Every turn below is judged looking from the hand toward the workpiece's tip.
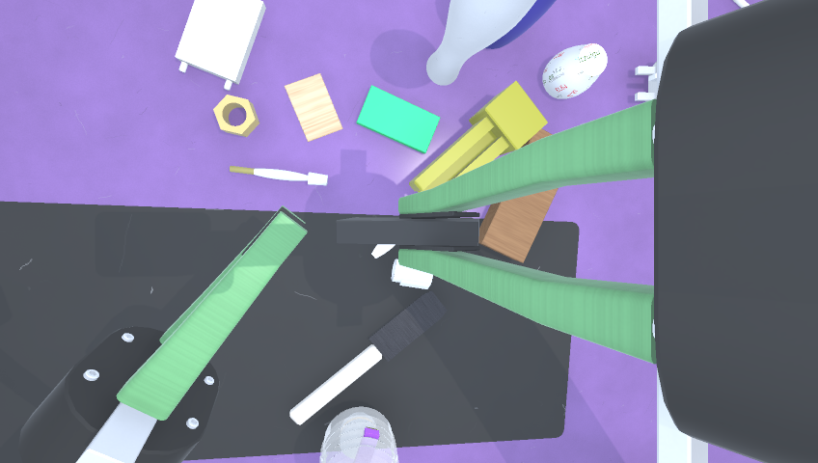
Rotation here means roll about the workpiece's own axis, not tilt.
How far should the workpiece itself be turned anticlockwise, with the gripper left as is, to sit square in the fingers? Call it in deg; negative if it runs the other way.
-5.3
